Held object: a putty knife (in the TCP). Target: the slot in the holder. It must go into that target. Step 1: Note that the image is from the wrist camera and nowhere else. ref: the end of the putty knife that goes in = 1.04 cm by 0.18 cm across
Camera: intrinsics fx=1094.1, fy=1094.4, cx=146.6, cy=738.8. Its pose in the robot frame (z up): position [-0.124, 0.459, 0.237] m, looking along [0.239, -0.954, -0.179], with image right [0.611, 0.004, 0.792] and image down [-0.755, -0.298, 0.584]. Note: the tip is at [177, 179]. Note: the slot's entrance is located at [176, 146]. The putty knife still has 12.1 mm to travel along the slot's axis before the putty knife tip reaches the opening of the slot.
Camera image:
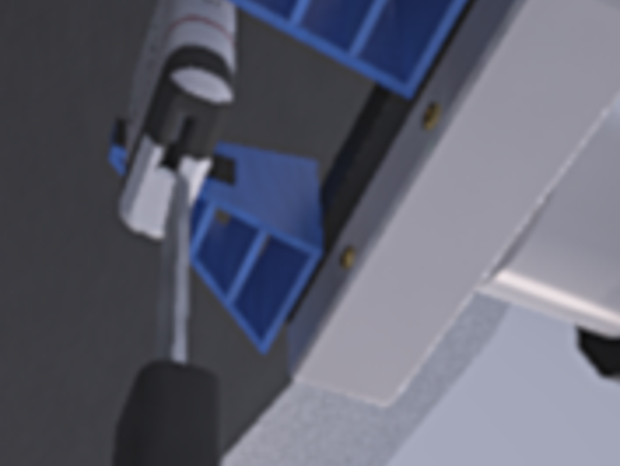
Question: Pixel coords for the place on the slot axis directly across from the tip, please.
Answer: [174, 187]
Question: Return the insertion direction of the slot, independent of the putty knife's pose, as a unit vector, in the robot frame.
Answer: [0.81, -0.20, -0.56]
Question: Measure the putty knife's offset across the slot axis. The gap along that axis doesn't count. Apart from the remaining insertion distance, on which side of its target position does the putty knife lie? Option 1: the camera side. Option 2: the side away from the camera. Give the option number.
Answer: 1
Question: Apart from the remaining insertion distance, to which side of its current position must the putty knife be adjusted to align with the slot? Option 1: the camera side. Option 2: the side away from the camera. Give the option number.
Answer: 2
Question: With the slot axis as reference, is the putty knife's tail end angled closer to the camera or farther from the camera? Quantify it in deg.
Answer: 0°
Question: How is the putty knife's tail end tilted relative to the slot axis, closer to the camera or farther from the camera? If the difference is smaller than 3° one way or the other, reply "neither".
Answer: neither
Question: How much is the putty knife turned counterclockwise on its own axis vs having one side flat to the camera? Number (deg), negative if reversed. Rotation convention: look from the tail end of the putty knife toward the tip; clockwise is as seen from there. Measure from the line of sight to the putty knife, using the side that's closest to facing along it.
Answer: -17
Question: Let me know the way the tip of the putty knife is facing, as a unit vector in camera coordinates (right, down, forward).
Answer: [0.04, -0.88, 0.48]
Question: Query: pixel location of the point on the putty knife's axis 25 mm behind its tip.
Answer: [173, 273]
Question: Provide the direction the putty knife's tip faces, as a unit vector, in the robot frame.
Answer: [0.80, -0.20, -0.56]
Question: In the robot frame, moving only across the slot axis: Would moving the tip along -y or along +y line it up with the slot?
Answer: -y
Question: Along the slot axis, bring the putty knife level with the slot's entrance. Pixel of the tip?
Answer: [180, 138]
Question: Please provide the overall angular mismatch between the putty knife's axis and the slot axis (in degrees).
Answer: 1
